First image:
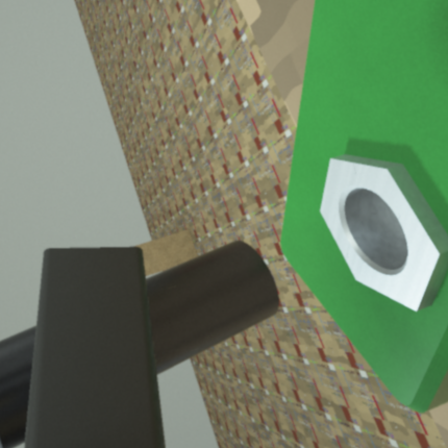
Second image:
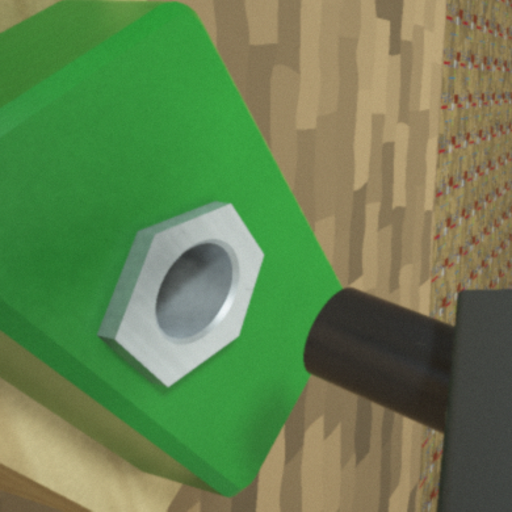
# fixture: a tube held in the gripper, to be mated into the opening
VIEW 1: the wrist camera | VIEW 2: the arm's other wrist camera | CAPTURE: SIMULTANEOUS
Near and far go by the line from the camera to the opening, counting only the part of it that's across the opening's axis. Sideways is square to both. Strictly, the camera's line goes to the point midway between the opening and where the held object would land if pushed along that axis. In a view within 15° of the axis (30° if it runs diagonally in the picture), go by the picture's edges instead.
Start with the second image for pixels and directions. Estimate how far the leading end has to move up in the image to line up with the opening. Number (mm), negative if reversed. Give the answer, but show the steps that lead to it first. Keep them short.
Leading end at (334, 330), opening at (201, 290)
Gap along the axis ≈ 26.0 mm
Pushed straight in, it lands at (194, 301)
Its miss has a component of 12.7 px down in the image
Scale that way ≈ 6.74 px/mm
Offset = 12.7 / 6.74 = 1.9 mm
So: 1.9
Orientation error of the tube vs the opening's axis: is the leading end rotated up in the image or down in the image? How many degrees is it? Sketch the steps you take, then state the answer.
Leading end at (334, 330)
10 mm back along its center line: (390, 353)
If it were straight, that would be at (394, 342)
The difference has a component of 11.6 px down in the image
At about 7.47 px/mm, that's 11.6 / 7.47 = 1.6 mm
Its rear end leans asin(1.6 / 10) = 9° that way, so its leading end points up in the image
So: 9° up
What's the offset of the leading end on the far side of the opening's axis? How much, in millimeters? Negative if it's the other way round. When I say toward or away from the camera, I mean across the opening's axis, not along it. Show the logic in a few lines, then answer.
The second image: leading end at (334, 330), opening at (201, 290)
The first image: leading end at (251, 277), opening at (370, 229)
Let g be the gap along the axis, d the offset away from the second image's camera, and s the offset downward in the second image
s ≈ 1.9 mm
In the second image it looks 19.4 mm out along the axis: 0.76 g + 0.66 d - 0.01 s = 19.4
In the first image it looks 20.8 mm out along the axis: 0.83 g - 0.3 d - 0.48 s = 20.8
Solving: g = 26.0 mm, d = -0.5 mm
So: -0.5
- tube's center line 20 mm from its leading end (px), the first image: (150, 324)
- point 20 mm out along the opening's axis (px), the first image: (275, 260)
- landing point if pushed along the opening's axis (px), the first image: (378, 234)
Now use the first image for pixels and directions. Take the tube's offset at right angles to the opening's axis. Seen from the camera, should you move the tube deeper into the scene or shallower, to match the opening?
Deeper
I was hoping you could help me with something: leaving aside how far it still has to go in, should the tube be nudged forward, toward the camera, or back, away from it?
back
